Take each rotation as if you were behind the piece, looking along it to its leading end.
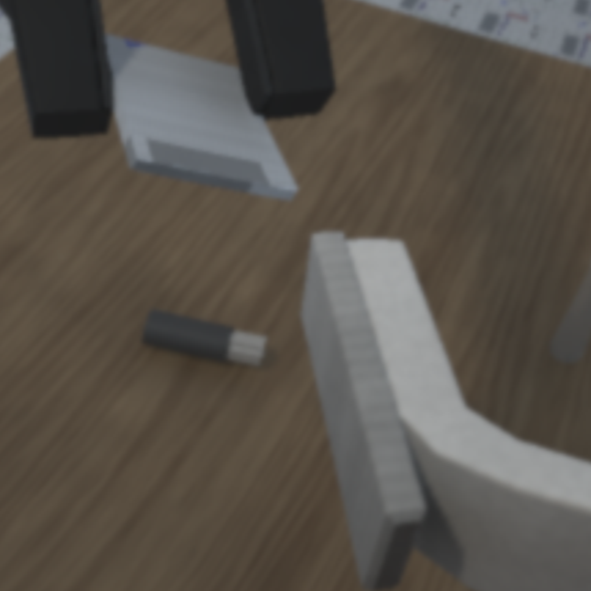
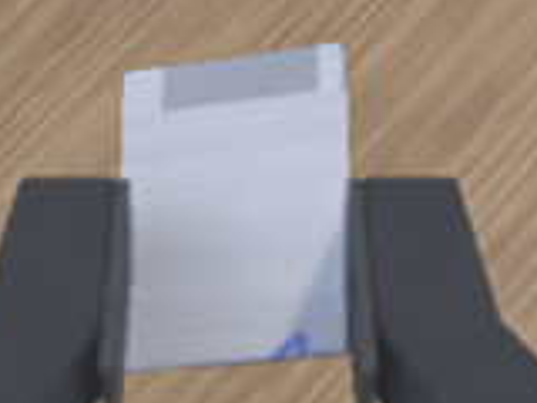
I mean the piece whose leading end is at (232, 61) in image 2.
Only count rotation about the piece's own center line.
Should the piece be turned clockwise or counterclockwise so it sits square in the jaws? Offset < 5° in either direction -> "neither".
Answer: Clockwise
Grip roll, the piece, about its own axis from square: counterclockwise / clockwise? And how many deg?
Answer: 21° counterclockwise
